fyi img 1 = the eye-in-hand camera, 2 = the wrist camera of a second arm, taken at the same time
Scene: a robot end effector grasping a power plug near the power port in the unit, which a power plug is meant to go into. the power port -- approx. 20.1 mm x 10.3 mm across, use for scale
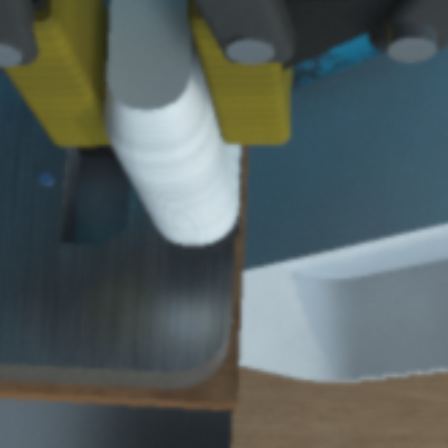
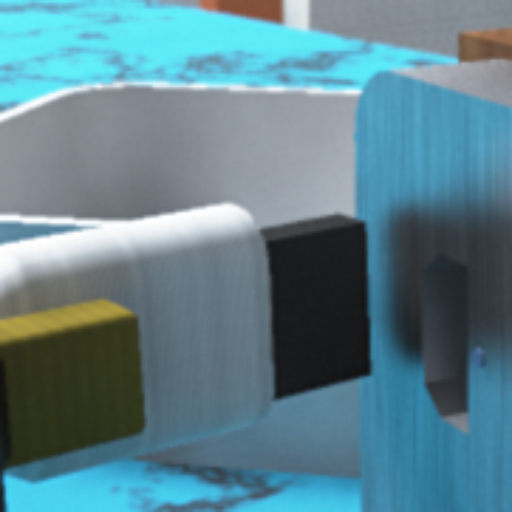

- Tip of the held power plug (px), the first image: (210, 193)
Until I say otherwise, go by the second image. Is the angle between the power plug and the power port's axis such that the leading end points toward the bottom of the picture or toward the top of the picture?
Up
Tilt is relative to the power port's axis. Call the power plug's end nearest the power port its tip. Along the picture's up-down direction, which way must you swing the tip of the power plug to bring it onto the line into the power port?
Downward
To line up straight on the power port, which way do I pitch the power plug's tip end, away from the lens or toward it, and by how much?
Toward the lens, 7°
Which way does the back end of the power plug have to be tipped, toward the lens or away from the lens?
Away from the lens
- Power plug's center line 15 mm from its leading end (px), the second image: (243, 314)
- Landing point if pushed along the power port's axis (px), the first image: (210, 201)
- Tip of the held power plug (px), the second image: (347, 290)
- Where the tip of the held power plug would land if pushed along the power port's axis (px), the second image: (372, 286)
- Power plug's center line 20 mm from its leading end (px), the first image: (191, 140)
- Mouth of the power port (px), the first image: (97, 183)
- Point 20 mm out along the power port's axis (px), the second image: (287, 368)
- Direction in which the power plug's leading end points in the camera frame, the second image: [0.78, -0.16, 0.61]
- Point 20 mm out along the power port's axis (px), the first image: (82, 130)
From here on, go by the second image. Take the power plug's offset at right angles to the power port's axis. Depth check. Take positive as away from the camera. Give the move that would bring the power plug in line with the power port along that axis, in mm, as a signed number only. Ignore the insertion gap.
-16.3
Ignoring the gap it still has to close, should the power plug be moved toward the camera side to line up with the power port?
Yes
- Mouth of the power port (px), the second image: (445, 339)
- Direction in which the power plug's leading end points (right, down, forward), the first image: [0.06, 0.15, 0.99]
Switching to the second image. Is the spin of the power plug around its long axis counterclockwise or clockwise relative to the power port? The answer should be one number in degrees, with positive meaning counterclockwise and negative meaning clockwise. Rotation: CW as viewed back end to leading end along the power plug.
1
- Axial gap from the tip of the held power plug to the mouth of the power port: 3.4 mm
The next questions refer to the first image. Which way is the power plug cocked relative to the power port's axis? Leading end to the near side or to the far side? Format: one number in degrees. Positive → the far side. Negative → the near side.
-2
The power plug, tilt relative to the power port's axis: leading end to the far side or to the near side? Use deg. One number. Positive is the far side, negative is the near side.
-2
